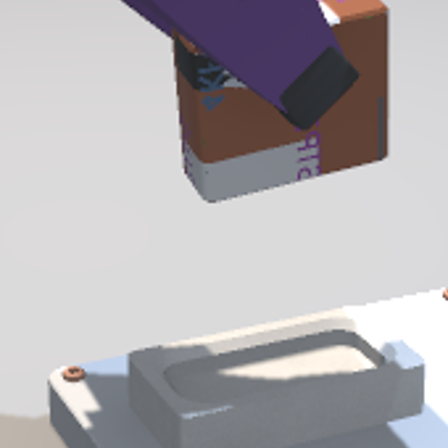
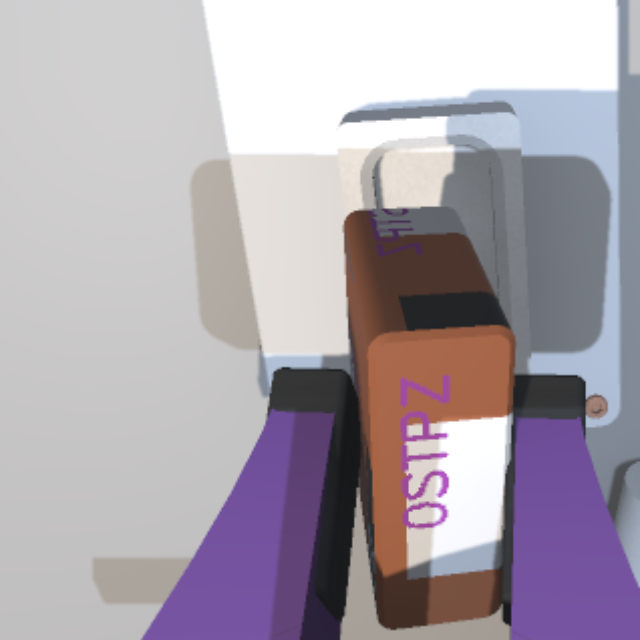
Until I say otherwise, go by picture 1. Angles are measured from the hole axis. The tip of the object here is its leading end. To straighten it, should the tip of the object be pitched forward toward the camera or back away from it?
The tip should be pitched forward toward the camera.
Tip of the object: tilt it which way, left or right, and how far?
3° to the left
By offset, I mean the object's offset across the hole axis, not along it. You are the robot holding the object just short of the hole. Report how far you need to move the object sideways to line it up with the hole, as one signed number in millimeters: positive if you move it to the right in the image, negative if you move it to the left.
-1.7 mm
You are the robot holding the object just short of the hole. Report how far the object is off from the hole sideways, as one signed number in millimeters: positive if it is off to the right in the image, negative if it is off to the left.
+1.7 mm
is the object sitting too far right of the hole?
yes
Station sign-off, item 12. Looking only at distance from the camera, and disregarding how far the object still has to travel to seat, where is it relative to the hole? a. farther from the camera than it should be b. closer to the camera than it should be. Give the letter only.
a
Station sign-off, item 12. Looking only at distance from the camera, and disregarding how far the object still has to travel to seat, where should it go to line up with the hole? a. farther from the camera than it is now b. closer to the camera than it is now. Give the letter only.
b
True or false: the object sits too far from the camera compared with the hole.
True
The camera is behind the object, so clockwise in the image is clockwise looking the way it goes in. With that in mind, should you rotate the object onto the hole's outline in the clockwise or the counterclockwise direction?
Rotate it in the counterclockwise direction.
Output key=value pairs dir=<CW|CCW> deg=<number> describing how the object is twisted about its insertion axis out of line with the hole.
dir=CW deg=5
